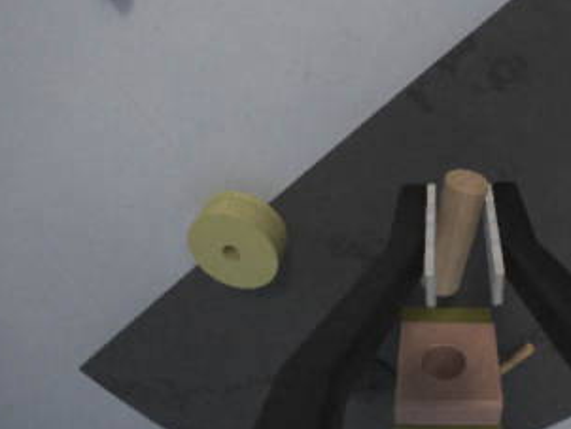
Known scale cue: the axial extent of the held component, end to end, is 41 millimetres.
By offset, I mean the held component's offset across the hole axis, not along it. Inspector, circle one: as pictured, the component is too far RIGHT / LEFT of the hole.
Left

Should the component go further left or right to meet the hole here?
right

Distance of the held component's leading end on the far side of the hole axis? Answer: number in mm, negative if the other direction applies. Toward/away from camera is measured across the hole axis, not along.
+15

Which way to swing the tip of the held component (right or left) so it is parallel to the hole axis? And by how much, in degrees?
Right, 10°

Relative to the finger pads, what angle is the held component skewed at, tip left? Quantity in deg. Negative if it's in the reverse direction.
+13

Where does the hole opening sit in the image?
(443, 361)

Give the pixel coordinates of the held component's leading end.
(439, 282)

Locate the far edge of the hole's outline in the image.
(444, 344)

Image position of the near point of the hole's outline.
(442, 378)

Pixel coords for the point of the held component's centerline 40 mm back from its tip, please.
(466, 184)

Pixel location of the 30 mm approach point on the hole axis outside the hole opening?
(446, 303)

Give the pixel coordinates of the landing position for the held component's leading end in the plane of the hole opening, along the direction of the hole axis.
(437, 329)
